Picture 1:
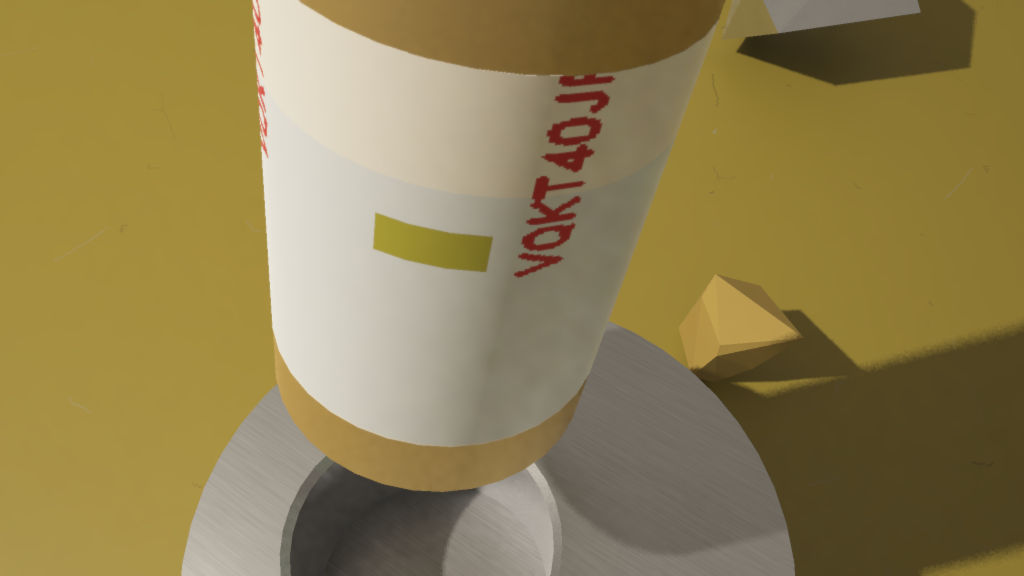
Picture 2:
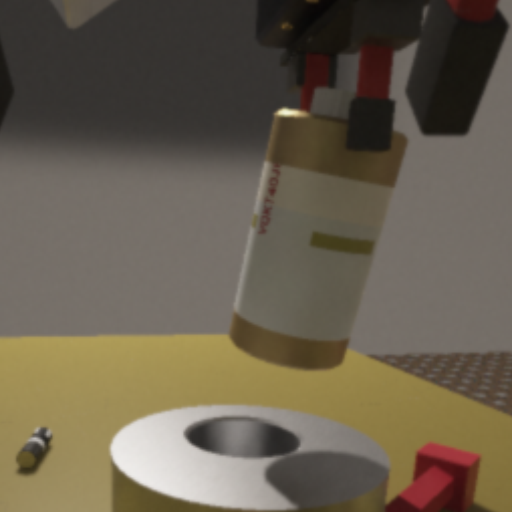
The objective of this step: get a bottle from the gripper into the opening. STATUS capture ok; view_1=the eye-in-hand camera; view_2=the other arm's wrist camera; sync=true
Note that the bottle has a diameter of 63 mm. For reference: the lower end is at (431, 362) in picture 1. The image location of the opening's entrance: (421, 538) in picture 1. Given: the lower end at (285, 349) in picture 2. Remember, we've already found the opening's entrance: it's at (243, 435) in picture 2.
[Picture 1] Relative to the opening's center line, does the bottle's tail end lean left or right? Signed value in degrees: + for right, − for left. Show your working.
Lower end at (431, 362)
50 mm back along its center line: (459, 177)
If it were straight, that would be at (409, 201)
The difference has a component of 54.5 px right
At about 6.08 px/mm, that's 54.5 / 6.08 = 9.0 mm
Its tail end leans asin(9.0 / 50) = 10° that way, so its lower end points left
=> 10

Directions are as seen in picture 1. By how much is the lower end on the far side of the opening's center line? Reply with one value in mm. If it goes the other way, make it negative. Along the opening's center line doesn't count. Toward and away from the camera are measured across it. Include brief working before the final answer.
Picture 1: lower end at (431, 362), opening at (421, 538)
Picture 2: lower end at (285, 349), opening at (243, 435)
Let g be the gap along the axis, d the offset away from picture 1's camera, and s the offset to the right in picture 1
s ≈ 9.0 mm
In picture 1 it looks 34.0 mm out along the axis: 0.36 g + 0.93 d - 0.05 s = 34.0
In picture 2 it looks 47.6 mm out along the axis: 0.94 g + 0.15 d - 0.3 s = 47.6
Solving: g = 50.7 mm, d = 17.4 mm
=> 17.4

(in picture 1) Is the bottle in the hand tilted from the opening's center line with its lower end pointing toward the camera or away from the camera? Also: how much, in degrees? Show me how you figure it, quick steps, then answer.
Lower end at (431, 362)
50 mm back along its center line: (459, 177)
If it were straight, that would be at (409, 201)
The difference has a component of 19.7 px away from the camera
At about 4.5 px/mm, that's 19.7 / 4.5 = 4.4 mm
Its tail end leans asin(4.4 / 50) = 5° that way, so its lower end points toward the camera
=> Toward, 5°

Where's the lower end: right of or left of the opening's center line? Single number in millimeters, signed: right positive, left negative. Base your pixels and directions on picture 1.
9.0

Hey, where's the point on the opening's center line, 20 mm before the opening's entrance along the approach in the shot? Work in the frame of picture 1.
(414, 506)

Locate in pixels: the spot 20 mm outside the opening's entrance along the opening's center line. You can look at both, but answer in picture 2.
(245, 401)

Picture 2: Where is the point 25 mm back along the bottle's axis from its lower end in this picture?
(296, 304)

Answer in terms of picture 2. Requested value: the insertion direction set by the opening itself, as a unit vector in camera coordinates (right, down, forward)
[-0.04, 0.97, 0.25]

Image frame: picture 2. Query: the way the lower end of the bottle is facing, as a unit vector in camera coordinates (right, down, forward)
[-0.18, 0.91, 0.38]

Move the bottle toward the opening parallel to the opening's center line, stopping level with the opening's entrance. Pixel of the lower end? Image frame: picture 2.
(278, 437)

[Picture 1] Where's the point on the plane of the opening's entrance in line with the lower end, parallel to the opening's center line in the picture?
(445, 465)
